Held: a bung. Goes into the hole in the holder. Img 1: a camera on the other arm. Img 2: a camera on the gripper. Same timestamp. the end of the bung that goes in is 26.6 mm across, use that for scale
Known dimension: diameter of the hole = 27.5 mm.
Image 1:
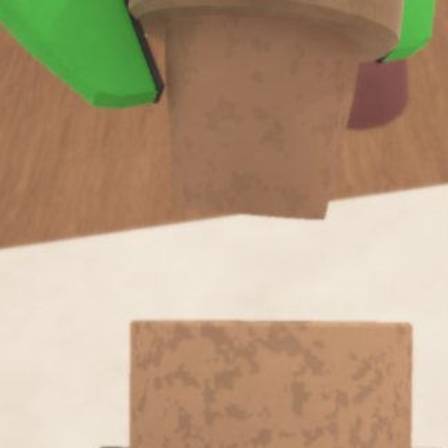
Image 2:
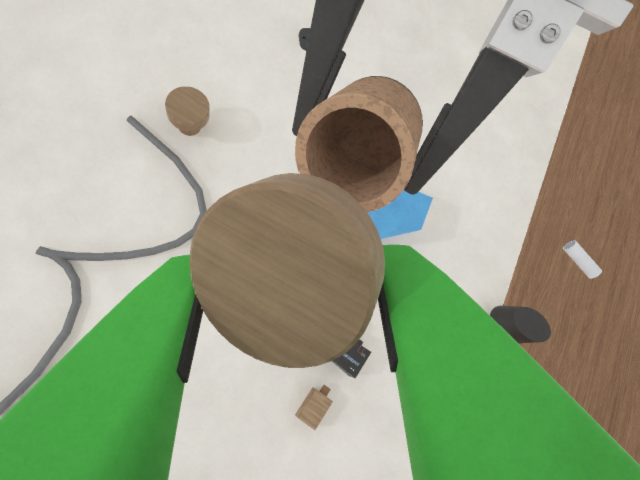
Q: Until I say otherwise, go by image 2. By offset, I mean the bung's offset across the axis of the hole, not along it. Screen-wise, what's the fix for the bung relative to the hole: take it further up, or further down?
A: Take it further up on the screen.
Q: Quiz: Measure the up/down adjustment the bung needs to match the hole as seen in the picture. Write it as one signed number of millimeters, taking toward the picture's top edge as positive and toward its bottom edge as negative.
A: +15 mm
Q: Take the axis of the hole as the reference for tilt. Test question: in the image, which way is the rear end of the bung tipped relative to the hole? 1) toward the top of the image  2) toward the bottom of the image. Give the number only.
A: 1
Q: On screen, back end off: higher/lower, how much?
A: Higher, 11°
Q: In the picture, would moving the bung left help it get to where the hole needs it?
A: No
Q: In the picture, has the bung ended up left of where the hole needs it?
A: Yes
